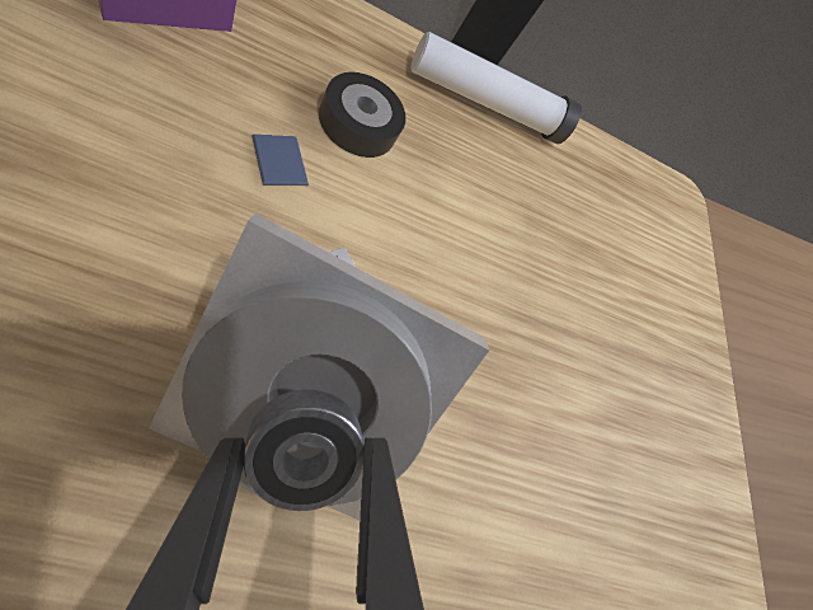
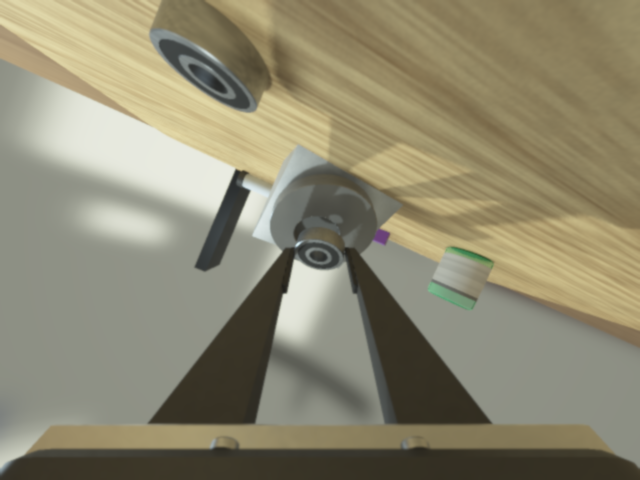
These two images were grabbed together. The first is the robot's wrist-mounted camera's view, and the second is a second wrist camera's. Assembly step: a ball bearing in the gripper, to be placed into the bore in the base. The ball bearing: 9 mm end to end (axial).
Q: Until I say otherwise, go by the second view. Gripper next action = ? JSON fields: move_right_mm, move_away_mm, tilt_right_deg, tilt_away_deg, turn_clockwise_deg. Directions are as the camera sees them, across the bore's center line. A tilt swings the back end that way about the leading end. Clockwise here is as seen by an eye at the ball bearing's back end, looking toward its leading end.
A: {"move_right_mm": -3.1, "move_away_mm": 3.2, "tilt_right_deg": 10, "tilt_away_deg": -5, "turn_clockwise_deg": 0}
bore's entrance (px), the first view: (323, 403)
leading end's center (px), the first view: (305, 440)
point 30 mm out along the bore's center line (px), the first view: (304, 482)
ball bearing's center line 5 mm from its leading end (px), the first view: (305, 451)
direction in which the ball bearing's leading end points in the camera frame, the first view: [-0.18, -0.31, 0.93]
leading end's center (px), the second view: (321, 244)
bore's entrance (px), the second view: (316, 234)
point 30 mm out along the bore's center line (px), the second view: (315, 273)
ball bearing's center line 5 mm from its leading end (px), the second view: (319, 250)
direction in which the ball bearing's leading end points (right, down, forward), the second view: [0.18, -0.74, 0.65]
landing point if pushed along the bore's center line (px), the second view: (321, 231)
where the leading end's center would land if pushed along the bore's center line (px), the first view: (312, 413)
